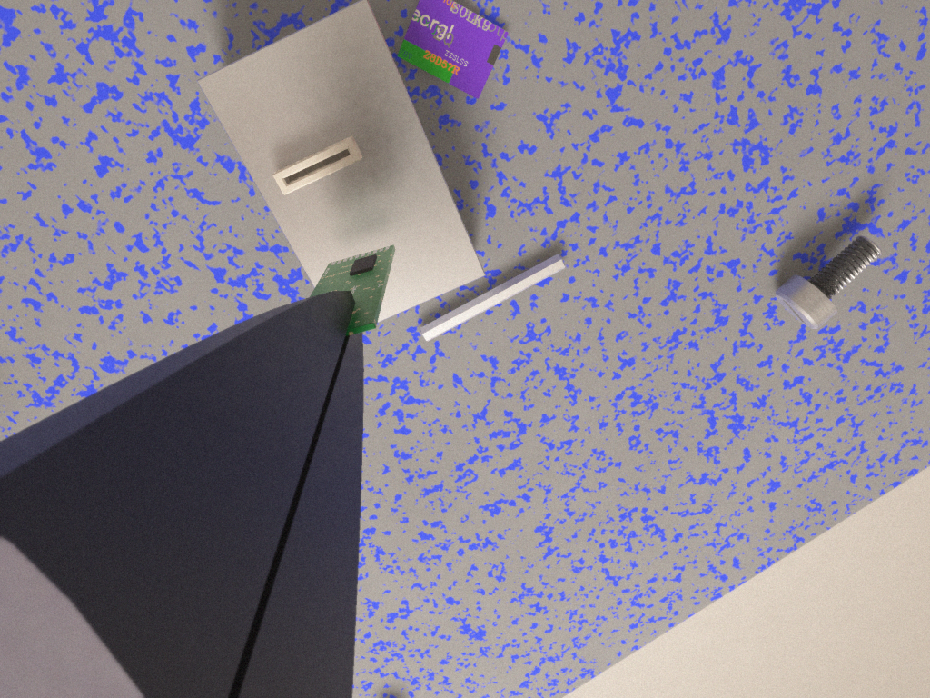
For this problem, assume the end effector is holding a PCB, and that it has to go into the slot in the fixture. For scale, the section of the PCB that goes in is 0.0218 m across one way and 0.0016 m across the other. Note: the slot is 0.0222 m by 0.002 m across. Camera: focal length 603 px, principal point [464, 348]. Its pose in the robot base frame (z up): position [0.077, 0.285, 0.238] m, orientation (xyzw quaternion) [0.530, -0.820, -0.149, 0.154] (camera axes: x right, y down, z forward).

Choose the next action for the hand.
Tilt the PCB's rear end 3° right, pivoting on its tip. Twist it 8° counterclockwise, as seen from its rear end. Shift the PCB 13 mm left and 27 mm up in the image. Then slide it straight in.
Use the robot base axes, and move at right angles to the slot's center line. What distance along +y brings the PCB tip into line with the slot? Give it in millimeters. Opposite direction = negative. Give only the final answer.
1
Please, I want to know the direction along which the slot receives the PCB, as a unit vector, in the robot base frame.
[0.00, 0.00, -1.00]
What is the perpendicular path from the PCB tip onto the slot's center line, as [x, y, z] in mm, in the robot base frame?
[29.6, 1.2, 0.0]
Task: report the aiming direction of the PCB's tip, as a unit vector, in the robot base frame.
[-0.02, -0.05, -1.00]
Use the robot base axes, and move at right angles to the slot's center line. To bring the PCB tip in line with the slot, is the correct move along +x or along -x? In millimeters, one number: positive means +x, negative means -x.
30
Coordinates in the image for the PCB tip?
[362, 256]
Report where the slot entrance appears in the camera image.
[316, 166]
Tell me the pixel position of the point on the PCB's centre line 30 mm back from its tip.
[349, 286]
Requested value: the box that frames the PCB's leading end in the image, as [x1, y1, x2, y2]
[329, 244, 395, 267]
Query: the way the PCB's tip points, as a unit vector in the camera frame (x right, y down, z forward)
[-0.04, -0.42, 0.91]
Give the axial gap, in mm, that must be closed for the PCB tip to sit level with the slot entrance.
Hard to tell from nearly end-on: roughly 0 to 19 mm. A look from the side would settle it.
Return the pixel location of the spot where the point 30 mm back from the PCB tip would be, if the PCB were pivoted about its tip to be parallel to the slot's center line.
[355, 285]
